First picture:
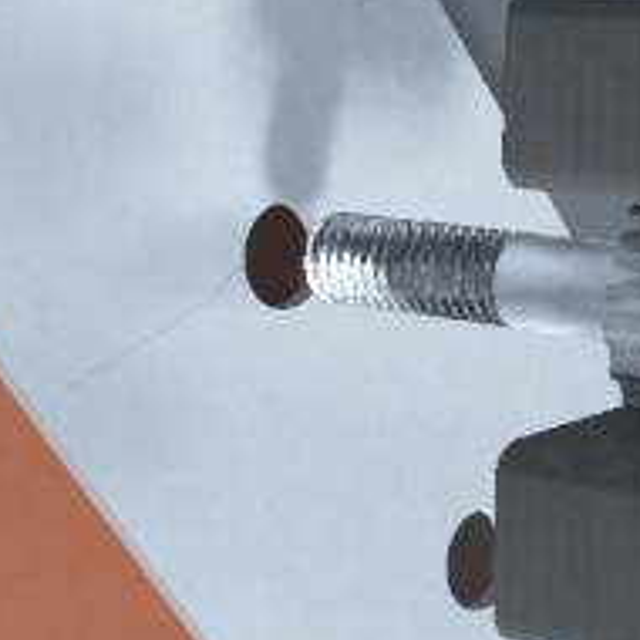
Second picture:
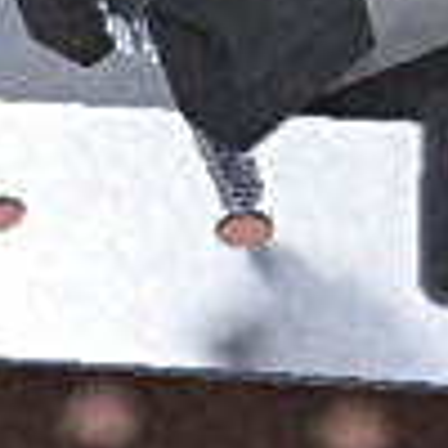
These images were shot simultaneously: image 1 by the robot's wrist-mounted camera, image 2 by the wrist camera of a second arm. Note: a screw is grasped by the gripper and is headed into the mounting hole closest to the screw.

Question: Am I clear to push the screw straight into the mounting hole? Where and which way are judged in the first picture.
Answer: Not yet. Tilt the screw's back end 4° toward the top of the picture and 8° to the near side, pivoting on its tip. Then guide it straight in.
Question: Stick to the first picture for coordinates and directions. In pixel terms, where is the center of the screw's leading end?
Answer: (333, 256)
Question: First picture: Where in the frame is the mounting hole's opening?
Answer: (285, 255)
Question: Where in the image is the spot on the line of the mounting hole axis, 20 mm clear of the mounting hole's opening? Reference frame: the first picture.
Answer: (506, 264)
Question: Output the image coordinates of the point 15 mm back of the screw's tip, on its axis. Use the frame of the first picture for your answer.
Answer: (523, 280)
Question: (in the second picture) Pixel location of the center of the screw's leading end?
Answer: (241, 196)
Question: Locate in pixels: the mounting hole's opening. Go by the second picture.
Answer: (244, 228)
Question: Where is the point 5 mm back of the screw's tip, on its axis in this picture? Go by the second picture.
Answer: (229, 163)
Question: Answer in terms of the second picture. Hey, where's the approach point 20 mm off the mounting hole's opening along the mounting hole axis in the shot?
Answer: (225, 87)
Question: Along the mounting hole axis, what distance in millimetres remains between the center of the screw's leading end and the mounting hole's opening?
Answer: 4.8 mm
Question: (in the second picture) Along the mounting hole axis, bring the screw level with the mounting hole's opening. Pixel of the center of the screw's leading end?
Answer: (245, 228)
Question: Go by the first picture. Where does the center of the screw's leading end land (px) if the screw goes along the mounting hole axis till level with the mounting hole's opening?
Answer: (284, 254)
